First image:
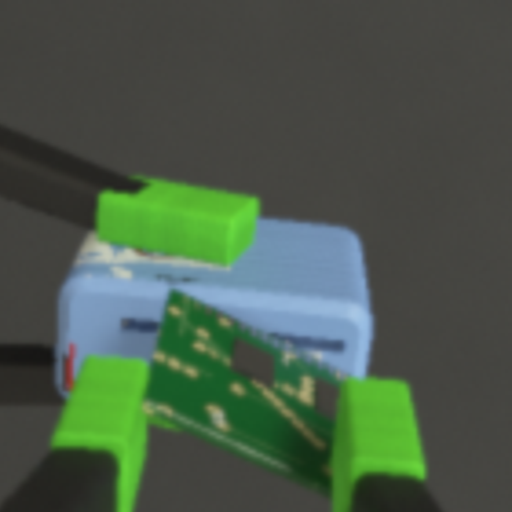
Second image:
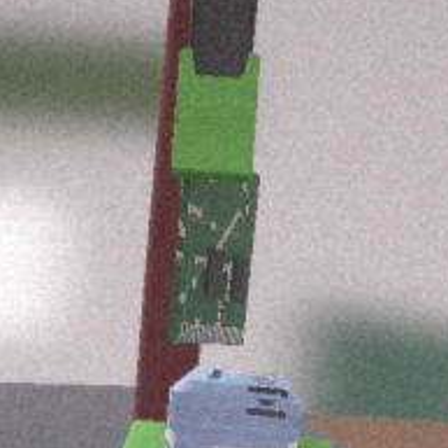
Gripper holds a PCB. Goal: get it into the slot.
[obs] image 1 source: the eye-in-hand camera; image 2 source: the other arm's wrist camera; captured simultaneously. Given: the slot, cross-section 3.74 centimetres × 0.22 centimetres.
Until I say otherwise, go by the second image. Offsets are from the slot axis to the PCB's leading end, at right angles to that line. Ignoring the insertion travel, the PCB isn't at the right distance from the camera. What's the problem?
It's too far from the camera.
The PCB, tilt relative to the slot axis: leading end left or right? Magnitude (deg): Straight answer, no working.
0.0 deg
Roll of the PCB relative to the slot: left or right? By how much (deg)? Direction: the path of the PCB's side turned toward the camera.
Left, 21.6 deg
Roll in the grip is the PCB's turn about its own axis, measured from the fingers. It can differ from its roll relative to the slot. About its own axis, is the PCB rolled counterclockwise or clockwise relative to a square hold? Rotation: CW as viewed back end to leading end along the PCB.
Clockwise
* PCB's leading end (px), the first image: [271, 340]
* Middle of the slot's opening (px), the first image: [232, 335]
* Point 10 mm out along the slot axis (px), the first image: [229, 359]
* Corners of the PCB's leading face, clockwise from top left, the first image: [171, 285], [373, 385], [368, 393], [166, 294]
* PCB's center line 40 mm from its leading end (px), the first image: [267, 458]
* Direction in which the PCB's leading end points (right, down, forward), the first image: [0.02, -0.51, 0.86]
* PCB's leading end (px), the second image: [208, 343]
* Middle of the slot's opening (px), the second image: [215, 373]
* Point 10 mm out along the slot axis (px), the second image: [220, 326]
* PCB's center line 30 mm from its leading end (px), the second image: [222, 208]
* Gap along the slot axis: 6.0 mm
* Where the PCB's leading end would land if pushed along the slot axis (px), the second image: [206, 370]
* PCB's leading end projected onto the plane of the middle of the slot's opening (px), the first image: [272, 326]
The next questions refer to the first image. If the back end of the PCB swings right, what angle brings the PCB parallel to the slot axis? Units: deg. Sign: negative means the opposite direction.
0.0
